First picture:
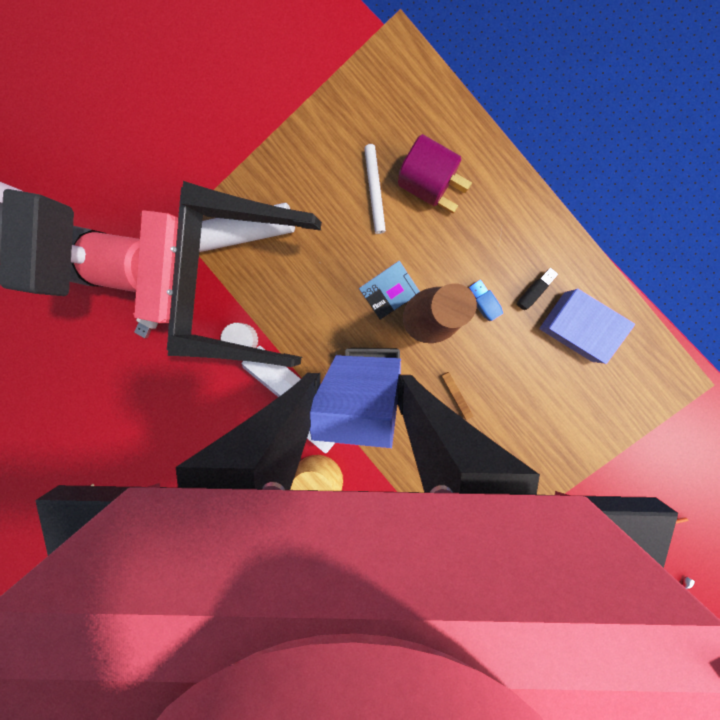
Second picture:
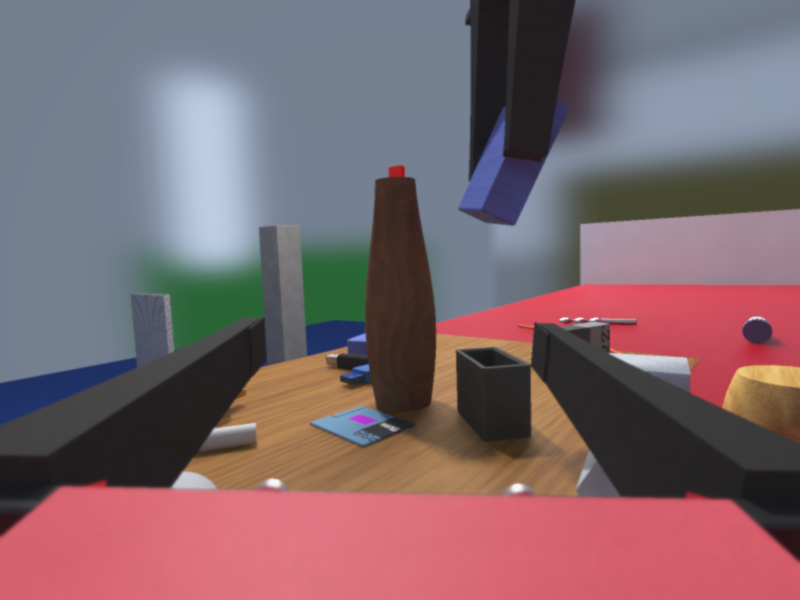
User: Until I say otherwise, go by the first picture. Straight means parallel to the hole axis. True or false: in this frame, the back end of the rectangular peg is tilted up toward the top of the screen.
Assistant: False
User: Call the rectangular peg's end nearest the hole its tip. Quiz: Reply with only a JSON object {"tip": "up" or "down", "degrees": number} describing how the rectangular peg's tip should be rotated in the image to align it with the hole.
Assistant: {"tip": "down", "degrees": 25}
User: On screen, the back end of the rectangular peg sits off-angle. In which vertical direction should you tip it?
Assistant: Up
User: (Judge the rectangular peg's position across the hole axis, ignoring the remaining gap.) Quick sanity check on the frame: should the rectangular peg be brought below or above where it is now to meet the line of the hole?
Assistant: Below
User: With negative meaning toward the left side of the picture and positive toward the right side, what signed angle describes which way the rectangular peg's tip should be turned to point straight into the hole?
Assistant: -7°
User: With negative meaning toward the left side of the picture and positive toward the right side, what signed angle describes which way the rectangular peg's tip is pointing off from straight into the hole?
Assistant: +7°
